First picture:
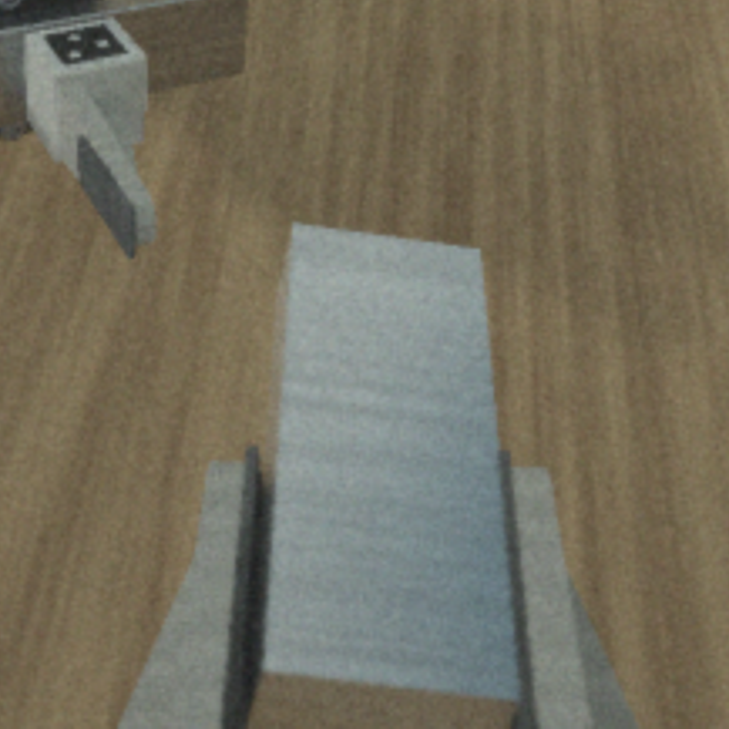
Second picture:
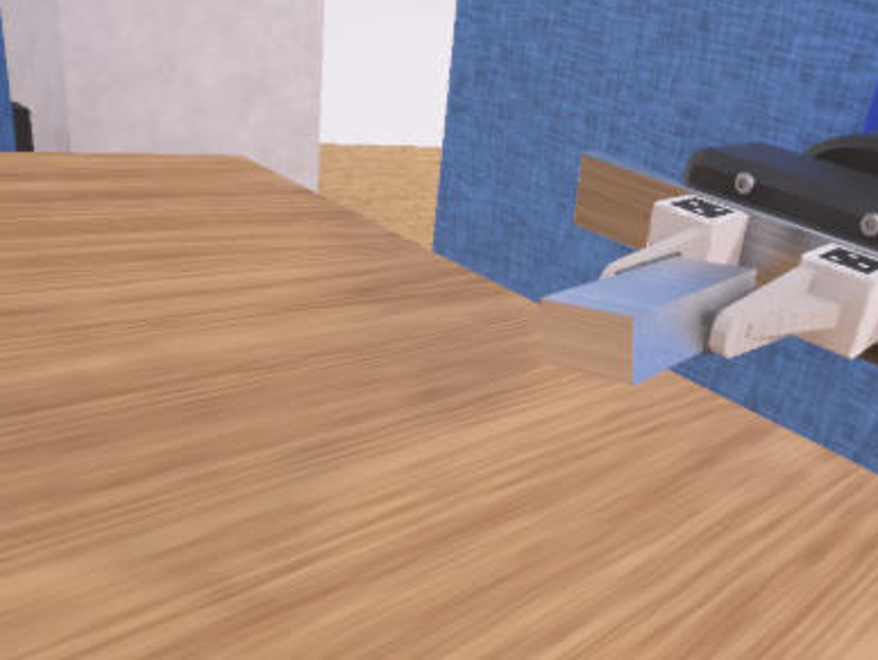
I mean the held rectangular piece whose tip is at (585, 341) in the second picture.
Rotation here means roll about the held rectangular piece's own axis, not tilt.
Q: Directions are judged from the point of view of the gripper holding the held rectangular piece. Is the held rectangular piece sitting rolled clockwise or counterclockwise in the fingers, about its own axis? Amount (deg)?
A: Clockwise, 11°
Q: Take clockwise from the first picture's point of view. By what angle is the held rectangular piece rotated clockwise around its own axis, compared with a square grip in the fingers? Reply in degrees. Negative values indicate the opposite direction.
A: 11
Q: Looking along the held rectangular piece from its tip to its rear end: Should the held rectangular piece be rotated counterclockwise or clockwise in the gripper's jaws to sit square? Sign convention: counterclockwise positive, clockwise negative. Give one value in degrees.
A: -11
